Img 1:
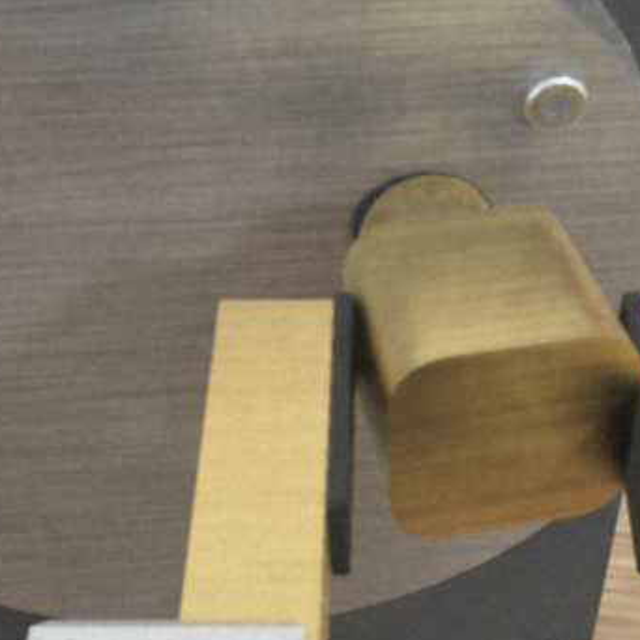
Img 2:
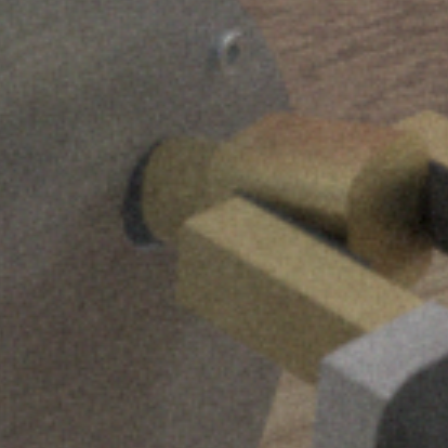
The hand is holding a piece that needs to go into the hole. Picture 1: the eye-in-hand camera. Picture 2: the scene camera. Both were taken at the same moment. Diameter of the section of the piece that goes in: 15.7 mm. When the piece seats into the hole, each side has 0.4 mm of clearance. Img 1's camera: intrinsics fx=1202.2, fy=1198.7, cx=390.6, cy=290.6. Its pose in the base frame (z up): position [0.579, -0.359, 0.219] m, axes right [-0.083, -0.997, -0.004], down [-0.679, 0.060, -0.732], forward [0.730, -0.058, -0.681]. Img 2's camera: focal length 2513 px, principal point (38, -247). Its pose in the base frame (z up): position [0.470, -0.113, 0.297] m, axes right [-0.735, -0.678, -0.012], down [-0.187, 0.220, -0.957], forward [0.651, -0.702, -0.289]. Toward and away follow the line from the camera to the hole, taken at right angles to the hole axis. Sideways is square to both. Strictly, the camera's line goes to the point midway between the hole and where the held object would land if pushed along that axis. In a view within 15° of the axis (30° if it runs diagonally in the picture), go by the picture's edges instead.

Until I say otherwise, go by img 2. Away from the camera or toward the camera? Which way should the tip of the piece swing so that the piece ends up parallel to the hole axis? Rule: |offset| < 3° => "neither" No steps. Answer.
neither
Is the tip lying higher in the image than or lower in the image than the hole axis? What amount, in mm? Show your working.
Tip at (169, 188), hole at (161, 193)
Gap along the axis ≈ 1.5 mm
Pushed straight in, it lands at (162, 185)
Its miss has a component of 8.2 px up in the image
Scale that way ≈ 6.85 px/mm
Offset = 8.2 / 6.85 = 1.2 mm
So: higher, 1.2 mm
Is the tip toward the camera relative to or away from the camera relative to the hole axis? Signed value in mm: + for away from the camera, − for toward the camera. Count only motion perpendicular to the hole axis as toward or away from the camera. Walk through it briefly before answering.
Img 2: tip at (169, 188), hole at (161, 193)
Img 1: tip at (425, 231), hole at (421, 231)
Let g be the gap along the axis, d the offset away from img 2's camera, and s the offset downward in img 2
s ≈ -1.2 mm
In img 2 it looks 0.9 mm out along the axis: 0.82 g + 0.57 d = 0.9
In img 1 it looks 0.4 mm across the axis (right is positive): 0.76 d - 0.65 s = 0.4
Solving: g = 1.4 mm, d = -0.5 mm
So: -0.5
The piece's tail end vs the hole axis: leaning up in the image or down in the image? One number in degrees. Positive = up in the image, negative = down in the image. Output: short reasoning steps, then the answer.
Tip at (169, 188)
30 mm back along its center line: (348, 216)
If it were straight, that would be at (335, 252)
The difference has a component of 38.0 px up in the image
At about 7.23 px/mm, that's 38.0 / 7.23 = 5.3 mm
Its tail end leans asin(5.3 / 30) = 10° that way, so its tip points down in the image
So: 10
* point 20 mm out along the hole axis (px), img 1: (441, 353)
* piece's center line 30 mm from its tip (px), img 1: (494, 394)
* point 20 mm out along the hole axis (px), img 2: (269, 235)
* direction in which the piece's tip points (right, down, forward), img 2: [-0.80, -0.03, 0.60]
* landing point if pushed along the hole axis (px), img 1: (423, 222)
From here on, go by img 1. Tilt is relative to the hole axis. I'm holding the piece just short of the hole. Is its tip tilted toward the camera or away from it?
Away from the camera.
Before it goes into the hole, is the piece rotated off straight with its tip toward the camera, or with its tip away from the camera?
It's rotated with its tip away from the camera.
